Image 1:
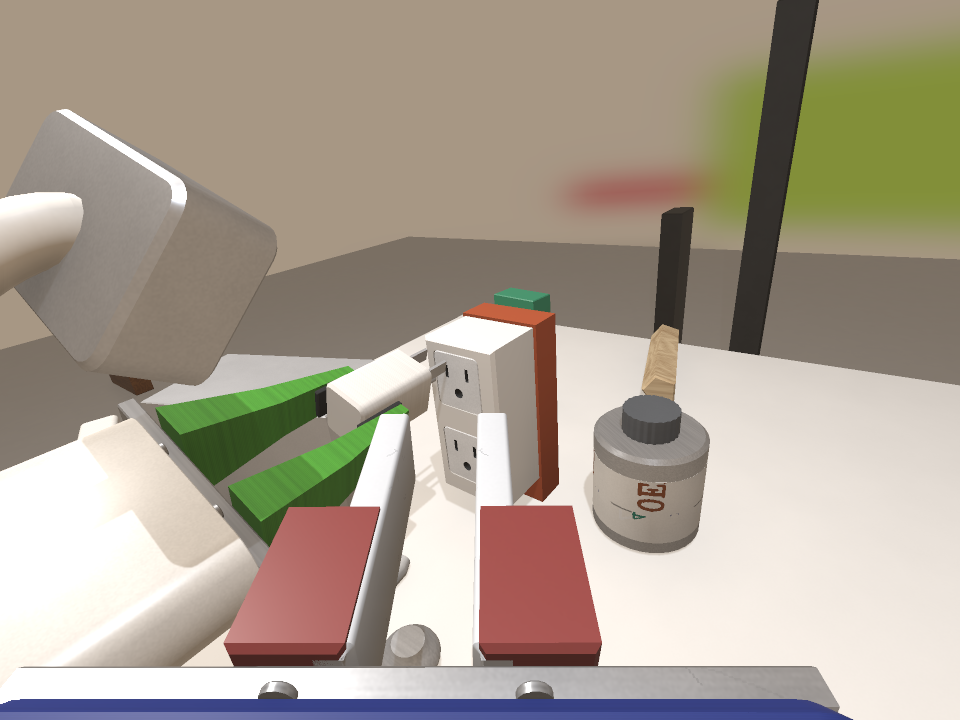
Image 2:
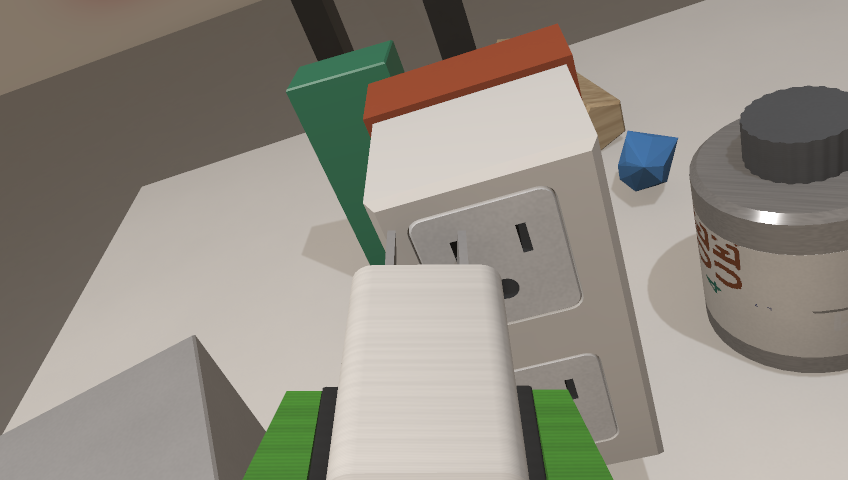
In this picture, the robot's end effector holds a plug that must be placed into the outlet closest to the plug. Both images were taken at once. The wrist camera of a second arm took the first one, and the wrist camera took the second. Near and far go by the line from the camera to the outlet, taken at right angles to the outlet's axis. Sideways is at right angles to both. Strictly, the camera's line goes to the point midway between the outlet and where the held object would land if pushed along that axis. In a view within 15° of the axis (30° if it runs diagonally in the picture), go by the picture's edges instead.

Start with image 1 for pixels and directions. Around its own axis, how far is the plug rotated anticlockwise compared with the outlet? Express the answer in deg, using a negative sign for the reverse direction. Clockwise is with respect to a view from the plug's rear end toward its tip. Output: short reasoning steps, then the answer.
Across its tip, its midline runs from x=424, y=361 to x=445, y=374
Matched to the outlet, that would run from x=424, y=364 to x=445, y=370
So it's rolled about 18° clockwise
So: -18
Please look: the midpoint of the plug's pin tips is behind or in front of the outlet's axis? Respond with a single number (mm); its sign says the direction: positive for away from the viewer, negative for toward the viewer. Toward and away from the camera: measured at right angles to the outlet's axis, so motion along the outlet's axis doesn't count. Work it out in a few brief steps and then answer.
Image 1: tip at x=434, y=367, outlet at x=457, y=382
Image 2: tip at x=426, y=264, outlet at x=498, y=266
Let g be the gap along the axis, d the offset away from image 1's camera, and s the offset downward in image 1
s ≈ -12.2 mm
In image 1 it looks 5.6 mm out along the axis: 0.76 g + 0.65 d + 0.02 s = 5.6
In image 2 it looks -13.3 mm across the axis (right is positive): -0.74 d + 0.68 s = -13.3
Solving: g = 1.9 mm, d = 6.8 mm
So: +6.8
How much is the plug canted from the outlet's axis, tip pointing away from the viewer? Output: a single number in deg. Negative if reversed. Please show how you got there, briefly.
Tip at x=434, y=367
50 mm back along its center line: x=354, y=413
If it were straight, that would be at x=354, y=412
The difference has a component of 0.5 px away from the viewer
At about 1.17 px/mm, that's 0.5 / 1.17 = 0.4 mm
Its rear end leans asin(0.4 / 50) = 0° that way
So: 0
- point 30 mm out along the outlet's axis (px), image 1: x=414, y=410
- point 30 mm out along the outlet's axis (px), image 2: x=515, y=384
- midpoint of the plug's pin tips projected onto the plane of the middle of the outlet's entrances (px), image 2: x=426, y=258
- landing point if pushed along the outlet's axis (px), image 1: x=437, y=366
